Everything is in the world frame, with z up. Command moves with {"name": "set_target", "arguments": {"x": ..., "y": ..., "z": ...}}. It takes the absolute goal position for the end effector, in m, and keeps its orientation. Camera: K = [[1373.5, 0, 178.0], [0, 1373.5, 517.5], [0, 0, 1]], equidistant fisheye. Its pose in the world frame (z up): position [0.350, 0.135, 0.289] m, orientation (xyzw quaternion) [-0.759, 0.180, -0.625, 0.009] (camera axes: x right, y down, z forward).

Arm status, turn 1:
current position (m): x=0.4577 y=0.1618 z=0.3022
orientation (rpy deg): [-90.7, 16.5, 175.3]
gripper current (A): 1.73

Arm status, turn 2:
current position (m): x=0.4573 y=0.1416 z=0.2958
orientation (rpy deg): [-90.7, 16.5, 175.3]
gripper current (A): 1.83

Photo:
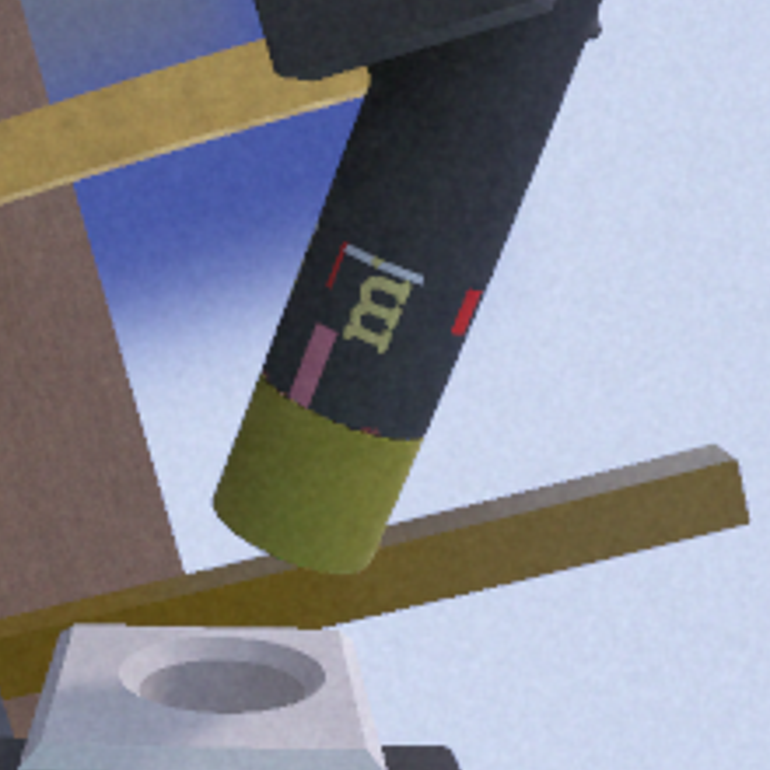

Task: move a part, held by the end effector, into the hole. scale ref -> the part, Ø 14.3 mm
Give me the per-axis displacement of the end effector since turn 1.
x=-0.0004 y=-0.0202 z=-0.0064
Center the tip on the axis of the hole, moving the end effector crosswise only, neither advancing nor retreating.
{"name": "set_target", "arguments": {"x": 0.4580, "y": 0.1433, "z": 0.2905}}
